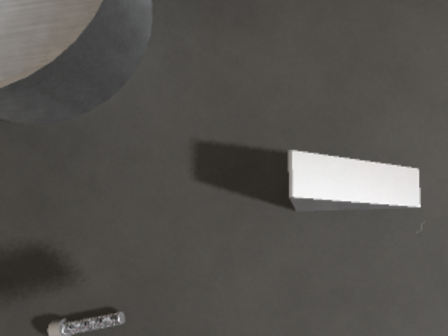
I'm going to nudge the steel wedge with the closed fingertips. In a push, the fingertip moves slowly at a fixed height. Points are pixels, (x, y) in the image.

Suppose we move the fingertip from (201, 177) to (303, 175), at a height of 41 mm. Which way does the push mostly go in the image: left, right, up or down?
right

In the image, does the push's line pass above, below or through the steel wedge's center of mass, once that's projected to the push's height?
Through it

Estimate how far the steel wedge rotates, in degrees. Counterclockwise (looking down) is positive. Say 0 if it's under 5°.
0
